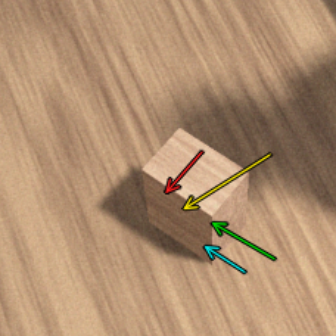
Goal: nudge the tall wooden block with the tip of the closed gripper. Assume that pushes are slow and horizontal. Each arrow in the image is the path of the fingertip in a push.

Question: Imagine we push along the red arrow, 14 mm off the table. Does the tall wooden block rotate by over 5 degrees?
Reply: Yes.
